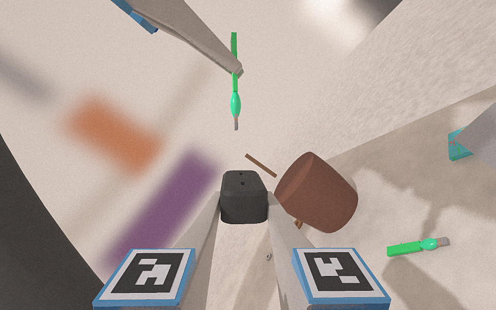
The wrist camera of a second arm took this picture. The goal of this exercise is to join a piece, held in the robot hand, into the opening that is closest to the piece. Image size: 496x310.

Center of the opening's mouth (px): (241,173)
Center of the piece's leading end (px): (236,129)
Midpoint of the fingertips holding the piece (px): (240,73)
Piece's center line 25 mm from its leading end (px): (235,89)
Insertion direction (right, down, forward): [-0.01, 0.99, 0.16]
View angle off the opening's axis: 77 deg
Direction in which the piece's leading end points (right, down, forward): [0.03, 1.00, 0.00]
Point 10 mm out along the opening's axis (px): (241,158)
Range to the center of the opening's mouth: 14.8 cm
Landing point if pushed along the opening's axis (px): (236,174)
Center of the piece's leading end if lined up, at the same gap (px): (241,129)

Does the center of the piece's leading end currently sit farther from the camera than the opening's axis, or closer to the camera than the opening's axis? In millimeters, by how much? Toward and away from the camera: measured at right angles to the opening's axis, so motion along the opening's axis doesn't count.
Hard to tell from this view: somewhere between 7.0 mm closer and 6.0 mm farther. I'd look again from closer, or from another side.

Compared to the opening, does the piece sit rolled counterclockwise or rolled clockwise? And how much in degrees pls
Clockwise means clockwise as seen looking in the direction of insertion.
Can't tell exactly from this view: somewhere between 7 deg clockwise and 38 deg counterclockwise. A closer look or another angle would help.

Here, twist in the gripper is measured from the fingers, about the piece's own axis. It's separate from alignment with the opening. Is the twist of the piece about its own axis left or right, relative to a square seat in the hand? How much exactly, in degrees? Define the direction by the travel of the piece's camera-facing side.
Hard to tell from this view: probably between 15 deg left and 29 deg right. I'd look again from closer, or from another side.

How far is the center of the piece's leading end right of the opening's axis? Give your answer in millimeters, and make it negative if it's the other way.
-3.1

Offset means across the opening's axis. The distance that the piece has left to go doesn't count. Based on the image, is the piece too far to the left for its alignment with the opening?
Yes

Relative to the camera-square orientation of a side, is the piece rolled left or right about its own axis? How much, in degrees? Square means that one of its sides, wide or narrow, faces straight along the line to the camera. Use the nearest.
Hard to tell from this view: probably between 20 deg left and 24 deg right. A closer look or another angle would help.

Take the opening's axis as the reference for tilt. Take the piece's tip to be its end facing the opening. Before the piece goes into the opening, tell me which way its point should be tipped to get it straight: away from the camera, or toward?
Away

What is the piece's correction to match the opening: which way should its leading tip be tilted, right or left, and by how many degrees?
Left, 2 degrees

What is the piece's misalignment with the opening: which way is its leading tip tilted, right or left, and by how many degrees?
Right, 2 degrees
